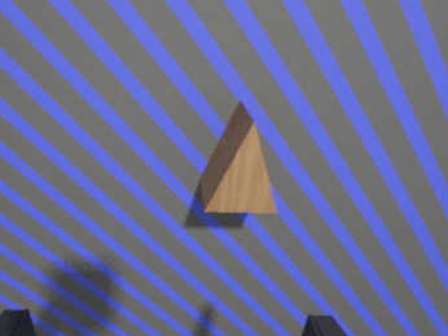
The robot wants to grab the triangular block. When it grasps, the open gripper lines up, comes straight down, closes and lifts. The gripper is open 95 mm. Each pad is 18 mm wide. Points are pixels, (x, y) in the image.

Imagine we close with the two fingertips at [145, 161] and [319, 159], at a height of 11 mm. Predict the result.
It's held firmly, and lifts cleanly.
